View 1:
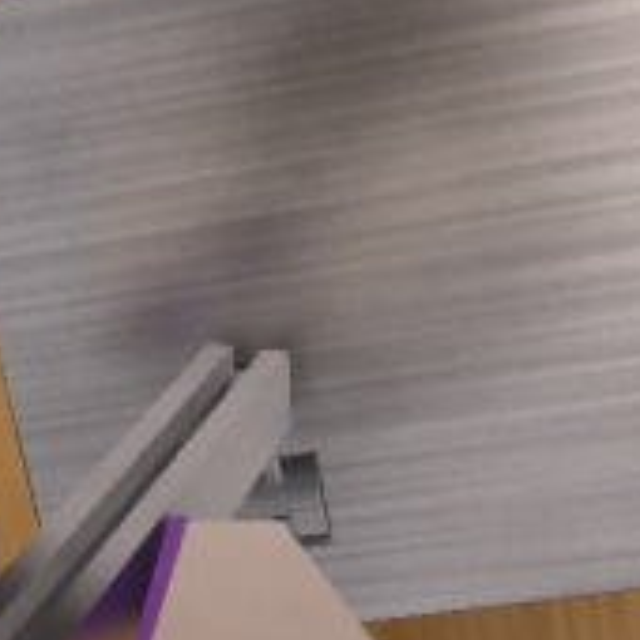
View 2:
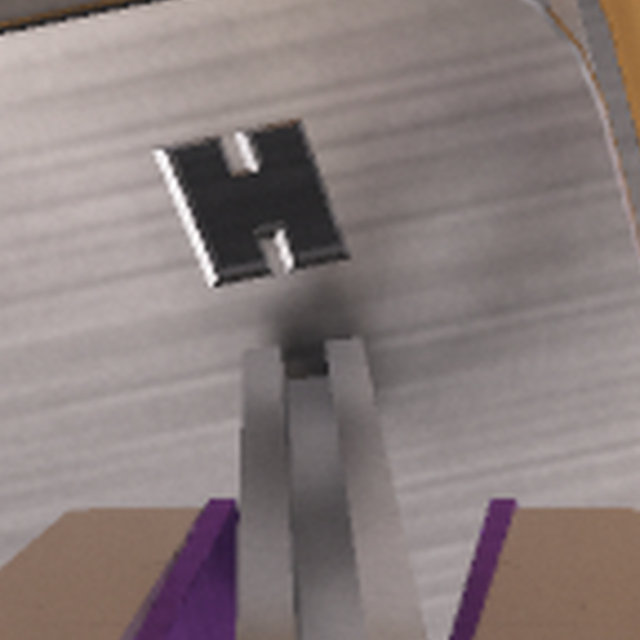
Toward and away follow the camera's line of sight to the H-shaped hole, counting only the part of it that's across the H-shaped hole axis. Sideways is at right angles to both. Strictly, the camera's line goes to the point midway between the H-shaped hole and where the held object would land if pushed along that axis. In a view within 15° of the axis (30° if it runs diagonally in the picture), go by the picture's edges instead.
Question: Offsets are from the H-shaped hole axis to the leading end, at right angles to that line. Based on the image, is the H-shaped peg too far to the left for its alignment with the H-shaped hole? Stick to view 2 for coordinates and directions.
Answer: No

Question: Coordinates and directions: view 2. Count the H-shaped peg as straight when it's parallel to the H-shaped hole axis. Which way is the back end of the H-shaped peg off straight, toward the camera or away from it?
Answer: Toward the camera, by 13°.

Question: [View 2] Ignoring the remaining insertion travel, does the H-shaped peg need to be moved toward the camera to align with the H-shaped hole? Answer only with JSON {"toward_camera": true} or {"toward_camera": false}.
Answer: {"toward_camera": true}

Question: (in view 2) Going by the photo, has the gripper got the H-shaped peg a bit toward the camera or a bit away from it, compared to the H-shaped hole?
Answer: A bit away from the camera, 10.6 mm.

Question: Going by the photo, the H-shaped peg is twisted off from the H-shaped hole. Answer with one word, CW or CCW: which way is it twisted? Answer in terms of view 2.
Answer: CW

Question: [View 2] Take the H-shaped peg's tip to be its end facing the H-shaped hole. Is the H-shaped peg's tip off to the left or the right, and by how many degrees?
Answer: The left, 6°

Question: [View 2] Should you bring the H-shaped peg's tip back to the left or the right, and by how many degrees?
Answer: The right, 6°
